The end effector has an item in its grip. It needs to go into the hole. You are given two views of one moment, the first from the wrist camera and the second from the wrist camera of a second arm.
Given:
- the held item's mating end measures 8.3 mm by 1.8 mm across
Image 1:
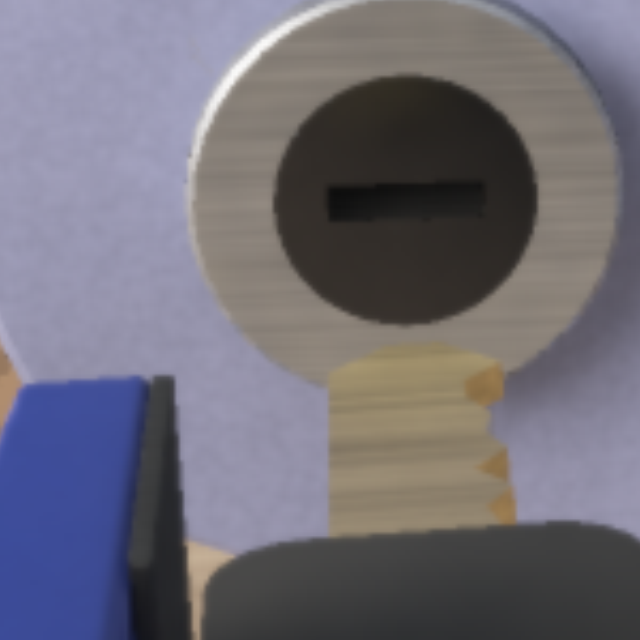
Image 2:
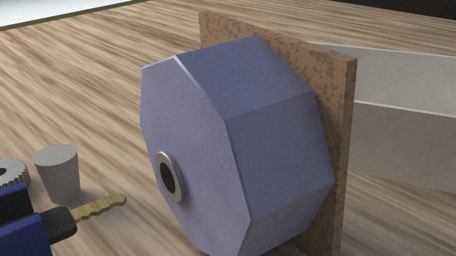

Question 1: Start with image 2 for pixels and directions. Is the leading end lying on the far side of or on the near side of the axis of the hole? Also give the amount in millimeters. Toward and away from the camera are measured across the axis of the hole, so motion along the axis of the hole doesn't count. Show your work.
Image 2: leading end at [125, 196], hole at [167, 177]
Image 1: leading end at [414, 361], hole at [406, 201]
Let g be the gap along the axis, d the offset away from image 2's camera, and s the offset downward in image 2
s ≈ 1.0 mm
In image 2 it looks 18.5 mm out along the axis: 0.95 g + 0.33 d = 18.5
In image 1 it looks -0.2 mm across the axis (right is positive): -0.84 d + 0.54 s = -0.2
Solving: g = 19.2 mm, d = 0.9 mm
Answer: 0.9 mm to the far side
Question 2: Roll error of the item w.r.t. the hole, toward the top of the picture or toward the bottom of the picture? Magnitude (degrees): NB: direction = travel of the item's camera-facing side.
2° up
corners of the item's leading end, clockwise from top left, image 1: [387, 345], [438, 341], [440, 377], [389, 381]
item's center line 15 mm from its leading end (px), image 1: [423, 491]
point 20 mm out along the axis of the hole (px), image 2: [123, 194]
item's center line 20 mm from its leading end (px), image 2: [77, 215]
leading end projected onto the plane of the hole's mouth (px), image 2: [167, 180]
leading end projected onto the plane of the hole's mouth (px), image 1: [404, 225]
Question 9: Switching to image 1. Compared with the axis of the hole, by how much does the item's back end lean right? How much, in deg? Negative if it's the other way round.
0
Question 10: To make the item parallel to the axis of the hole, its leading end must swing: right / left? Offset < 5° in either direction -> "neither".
neither
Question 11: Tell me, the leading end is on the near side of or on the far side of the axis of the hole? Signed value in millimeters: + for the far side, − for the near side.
1.4
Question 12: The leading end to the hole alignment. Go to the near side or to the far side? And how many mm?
1.4 mm to the near side
